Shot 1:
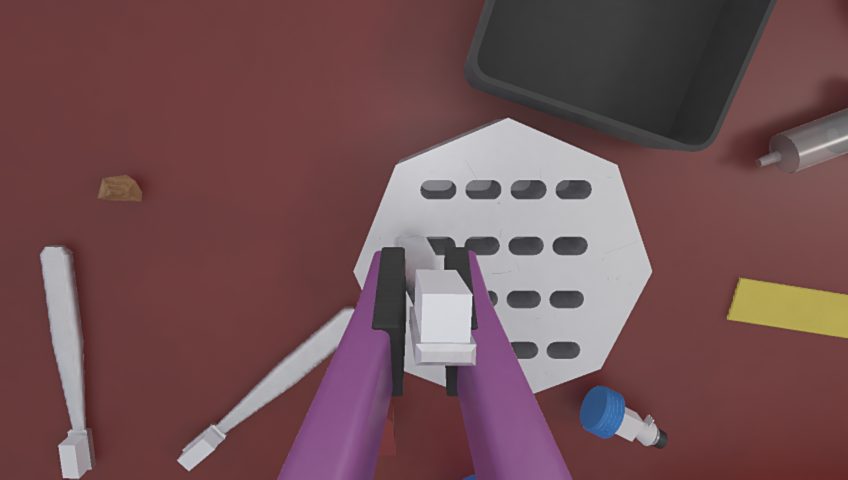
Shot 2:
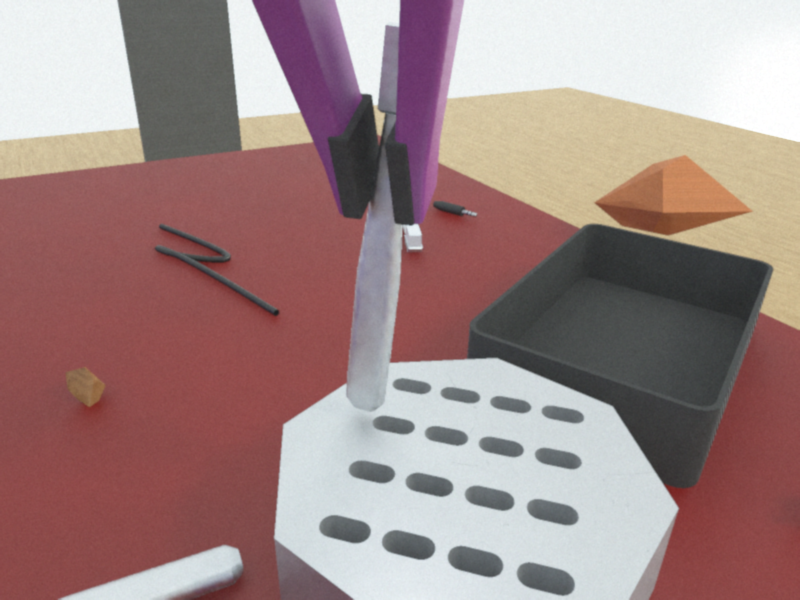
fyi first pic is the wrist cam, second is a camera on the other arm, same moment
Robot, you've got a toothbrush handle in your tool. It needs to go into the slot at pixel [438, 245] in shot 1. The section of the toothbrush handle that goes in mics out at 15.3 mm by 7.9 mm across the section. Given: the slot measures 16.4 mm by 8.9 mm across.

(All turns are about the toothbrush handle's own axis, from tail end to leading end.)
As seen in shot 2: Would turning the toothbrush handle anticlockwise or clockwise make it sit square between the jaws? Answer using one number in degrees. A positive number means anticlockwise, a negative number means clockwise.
2.0
